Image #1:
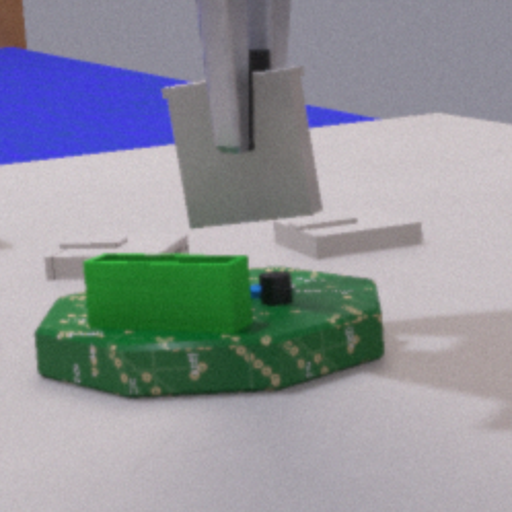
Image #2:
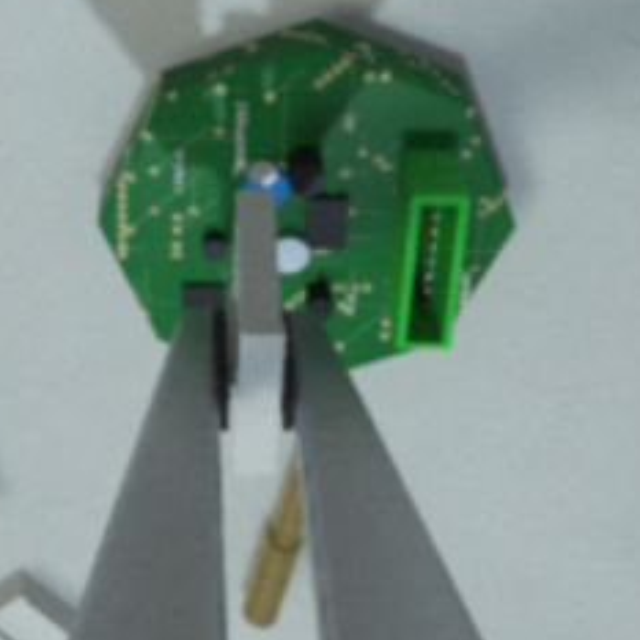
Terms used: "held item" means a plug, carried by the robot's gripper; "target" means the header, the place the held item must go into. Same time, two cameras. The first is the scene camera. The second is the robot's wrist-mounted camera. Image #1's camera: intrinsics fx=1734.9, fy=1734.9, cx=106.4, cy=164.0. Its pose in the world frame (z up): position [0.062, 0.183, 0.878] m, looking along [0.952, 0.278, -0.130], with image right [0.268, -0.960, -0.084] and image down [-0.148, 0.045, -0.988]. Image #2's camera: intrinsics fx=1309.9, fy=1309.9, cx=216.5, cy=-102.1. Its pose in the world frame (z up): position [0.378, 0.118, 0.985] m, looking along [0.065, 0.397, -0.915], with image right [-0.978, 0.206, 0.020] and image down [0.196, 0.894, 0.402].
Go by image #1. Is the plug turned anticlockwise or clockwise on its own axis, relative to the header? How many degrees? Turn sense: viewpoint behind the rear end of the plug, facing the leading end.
0 deg
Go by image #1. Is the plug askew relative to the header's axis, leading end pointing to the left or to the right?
right
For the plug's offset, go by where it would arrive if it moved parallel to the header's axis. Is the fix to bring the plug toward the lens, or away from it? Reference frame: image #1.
Toward the lens, 23.8 mm.
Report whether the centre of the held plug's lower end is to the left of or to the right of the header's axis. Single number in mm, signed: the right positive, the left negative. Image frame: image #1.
+18.0
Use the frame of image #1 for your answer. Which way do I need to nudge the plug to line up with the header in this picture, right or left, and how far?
Left, 18.0 mm
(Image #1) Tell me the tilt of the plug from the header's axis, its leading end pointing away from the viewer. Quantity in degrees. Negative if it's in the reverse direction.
-3
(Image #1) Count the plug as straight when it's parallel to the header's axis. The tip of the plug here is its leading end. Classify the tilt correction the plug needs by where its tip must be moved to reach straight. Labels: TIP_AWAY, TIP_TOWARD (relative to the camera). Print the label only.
TIP_AWAY
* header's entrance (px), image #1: (164, 258)
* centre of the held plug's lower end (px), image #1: (255, 220)
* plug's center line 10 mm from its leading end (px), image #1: (247, 171)
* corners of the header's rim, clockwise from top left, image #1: (91, 260), (107, 254), (239, 256), (224, 263)
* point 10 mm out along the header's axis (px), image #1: (160, 205)
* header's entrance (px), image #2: (431, 275)
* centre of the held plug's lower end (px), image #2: (251, 253)
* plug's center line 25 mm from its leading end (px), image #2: (257, 383)
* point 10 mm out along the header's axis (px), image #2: (443, 318)
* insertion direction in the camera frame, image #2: [-0.02, -0.40, 0.92]
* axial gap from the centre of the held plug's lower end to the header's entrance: 1.9 mm
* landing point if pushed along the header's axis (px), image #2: (251, 245)
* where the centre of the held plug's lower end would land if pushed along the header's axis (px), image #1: (256, 229)
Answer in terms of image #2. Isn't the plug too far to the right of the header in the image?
No
